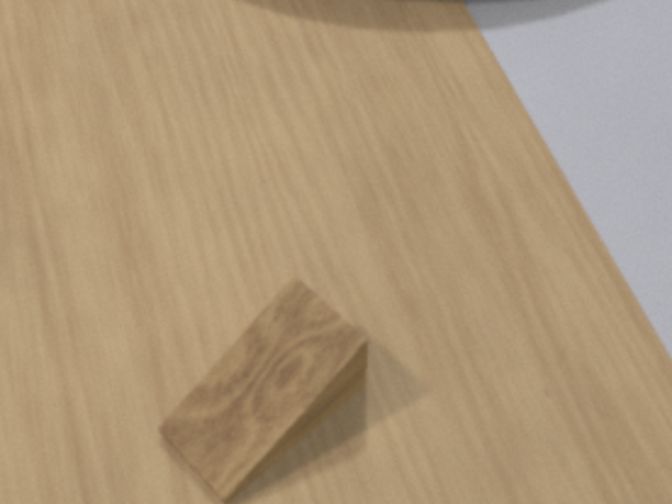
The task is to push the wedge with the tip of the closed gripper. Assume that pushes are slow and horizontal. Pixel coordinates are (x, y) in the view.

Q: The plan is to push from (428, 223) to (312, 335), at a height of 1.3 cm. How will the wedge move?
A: It slides along with almost no turn.
